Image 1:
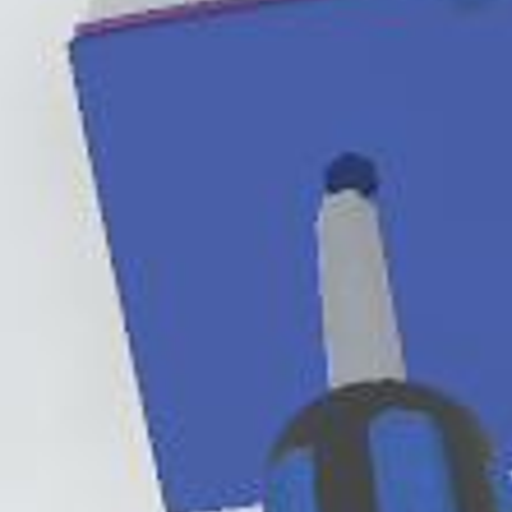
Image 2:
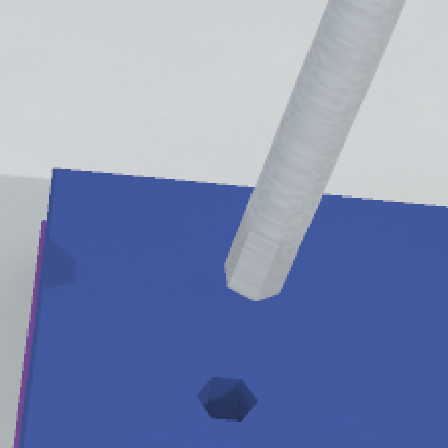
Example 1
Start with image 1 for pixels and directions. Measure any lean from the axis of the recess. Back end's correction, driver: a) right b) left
b
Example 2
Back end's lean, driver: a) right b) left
a
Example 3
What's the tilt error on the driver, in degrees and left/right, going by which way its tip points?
4° left
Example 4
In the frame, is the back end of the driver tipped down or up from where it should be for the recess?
down
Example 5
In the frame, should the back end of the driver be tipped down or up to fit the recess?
up
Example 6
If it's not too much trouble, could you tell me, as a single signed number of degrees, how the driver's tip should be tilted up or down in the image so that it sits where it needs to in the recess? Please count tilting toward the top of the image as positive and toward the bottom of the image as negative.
-8°
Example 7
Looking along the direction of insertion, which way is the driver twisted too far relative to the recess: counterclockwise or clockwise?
clockwise
